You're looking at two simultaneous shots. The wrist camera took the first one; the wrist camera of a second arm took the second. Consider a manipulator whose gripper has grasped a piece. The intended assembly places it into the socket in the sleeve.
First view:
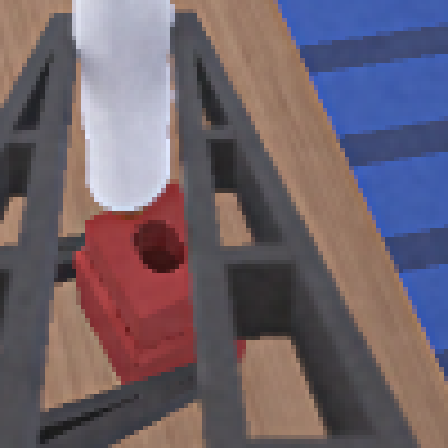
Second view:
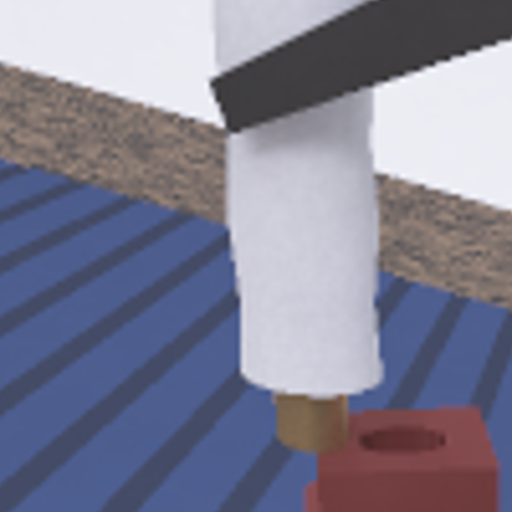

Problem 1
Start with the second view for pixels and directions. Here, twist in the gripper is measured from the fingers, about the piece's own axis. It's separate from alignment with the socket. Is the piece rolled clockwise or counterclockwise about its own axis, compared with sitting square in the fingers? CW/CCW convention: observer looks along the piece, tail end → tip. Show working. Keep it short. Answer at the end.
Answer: Across its tip, its midline runs from (284, 430) to (343, 449)
Square in the fingers, that would run from (279, 434) to (348, 445)
So it's rolled about 15° clockwise
So: Clockwise

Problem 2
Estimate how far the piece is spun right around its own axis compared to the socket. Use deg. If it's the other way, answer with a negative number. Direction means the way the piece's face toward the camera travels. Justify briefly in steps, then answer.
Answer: Across its tip, its midline runs from (284, 430) to (343, 449)
Matched to the socket, that would run from (274, 441) to (351, 438)
So it's rolled about 42° left
So: -42

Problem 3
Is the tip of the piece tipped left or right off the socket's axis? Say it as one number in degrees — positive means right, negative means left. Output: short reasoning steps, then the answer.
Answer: Tip at (313, 440)
30 mm back along its center line: (297, 104)
If it were straight, that would be at (297, 104)
The difference has a component of 0.0 px right
At about 12.21 px/mm, that's 0.0 / 12.21 = 0.0 mm
Its tail end leans asin(0.0 / 30) = 0° that way
So: 0
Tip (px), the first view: (130, 197)
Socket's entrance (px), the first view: (159, 245)
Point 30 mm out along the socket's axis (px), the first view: (158, 96)
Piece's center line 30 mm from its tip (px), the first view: (124, 47)
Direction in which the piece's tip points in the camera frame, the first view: [0.02, 0.73, 0.68]
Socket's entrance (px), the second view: (402, 438)
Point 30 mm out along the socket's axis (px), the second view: (401, 104)
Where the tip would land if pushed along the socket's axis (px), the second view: (313, 441)
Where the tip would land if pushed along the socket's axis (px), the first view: (130, 198)

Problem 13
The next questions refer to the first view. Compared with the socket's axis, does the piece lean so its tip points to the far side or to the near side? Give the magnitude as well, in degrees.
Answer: 0 deg
